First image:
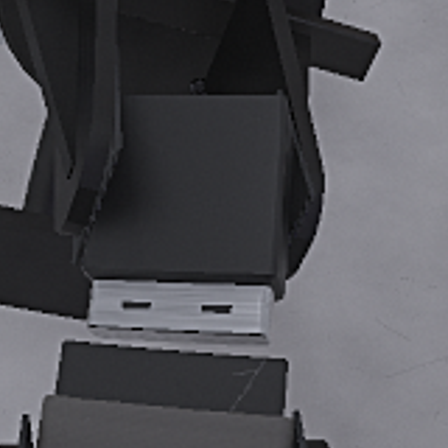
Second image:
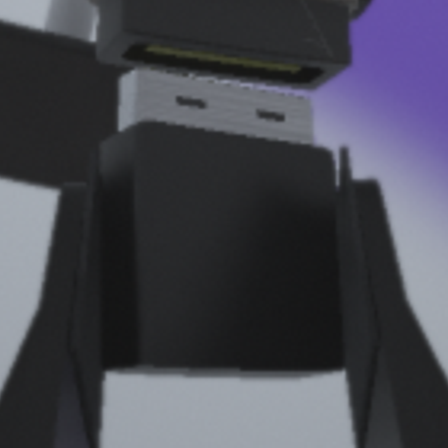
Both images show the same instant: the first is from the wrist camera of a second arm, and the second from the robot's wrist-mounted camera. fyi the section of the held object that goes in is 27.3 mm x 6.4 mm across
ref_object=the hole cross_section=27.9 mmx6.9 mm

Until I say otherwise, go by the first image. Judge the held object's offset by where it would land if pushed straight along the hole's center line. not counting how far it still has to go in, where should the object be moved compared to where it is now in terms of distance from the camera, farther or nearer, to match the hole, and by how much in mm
farther, 2.3 mm
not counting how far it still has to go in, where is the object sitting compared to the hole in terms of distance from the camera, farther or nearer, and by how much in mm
nearer, 2.3 mm
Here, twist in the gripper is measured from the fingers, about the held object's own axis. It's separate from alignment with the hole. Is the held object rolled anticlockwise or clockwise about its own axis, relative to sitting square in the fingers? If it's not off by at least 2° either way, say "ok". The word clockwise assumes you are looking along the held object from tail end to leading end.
clockwise
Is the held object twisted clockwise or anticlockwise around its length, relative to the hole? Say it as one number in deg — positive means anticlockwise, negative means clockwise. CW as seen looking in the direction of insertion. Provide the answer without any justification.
-7
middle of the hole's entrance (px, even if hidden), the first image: (177, 359)
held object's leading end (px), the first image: (177, 337)
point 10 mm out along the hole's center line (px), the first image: (184, 296)
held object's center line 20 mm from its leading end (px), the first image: (191, 213)
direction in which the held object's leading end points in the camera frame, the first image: [-0.10, 0.86, -0.50]
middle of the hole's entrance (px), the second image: (225, 65)
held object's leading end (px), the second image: (218, 90)
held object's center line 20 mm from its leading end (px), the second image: (221, 235)
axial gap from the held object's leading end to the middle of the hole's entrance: 2.8 mm
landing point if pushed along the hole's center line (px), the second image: (218, 70)
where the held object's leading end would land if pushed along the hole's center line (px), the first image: (175, 355)
